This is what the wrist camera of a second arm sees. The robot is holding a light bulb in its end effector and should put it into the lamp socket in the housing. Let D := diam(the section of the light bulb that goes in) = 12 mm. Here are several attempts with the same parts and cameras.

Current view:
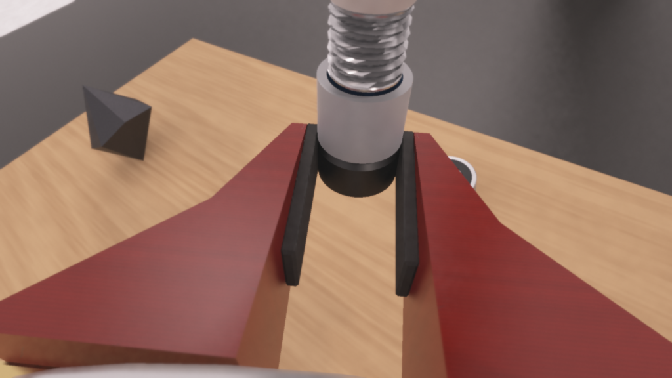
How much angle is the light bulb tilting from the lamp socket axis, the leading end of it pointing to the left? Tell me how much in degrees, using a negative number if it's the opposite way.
0.0

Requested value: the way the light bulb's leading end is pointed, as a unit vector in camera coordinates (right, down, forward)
[-0.02, 0.67, 0.74]

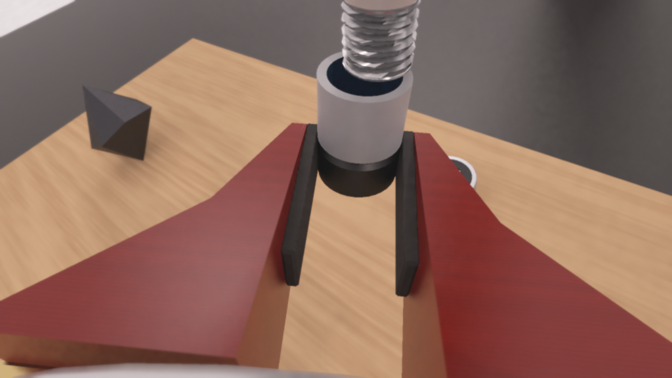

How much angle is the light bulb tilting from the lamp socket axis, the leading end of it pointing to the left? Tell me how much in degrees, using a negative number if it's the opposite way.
-3.3

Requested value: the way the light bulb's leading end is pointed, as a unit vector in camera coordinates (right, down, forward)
[0.04, 0.66, 0.75]

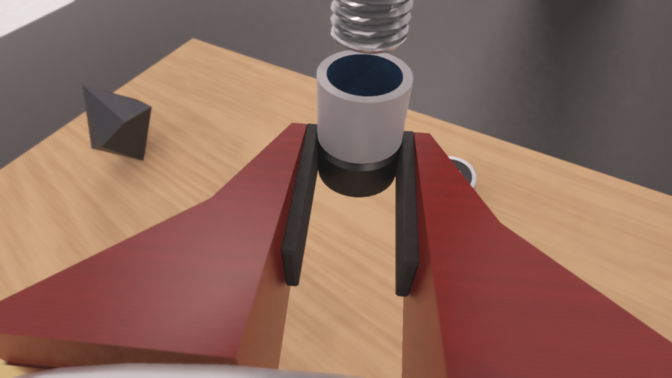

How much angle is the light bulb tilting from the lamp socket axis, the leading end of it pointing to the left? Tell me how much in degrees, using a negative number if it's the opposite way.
0.0

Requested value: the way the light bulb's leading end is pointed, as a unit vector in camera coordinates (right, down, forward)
[-0.02, 0.67, 0.74]
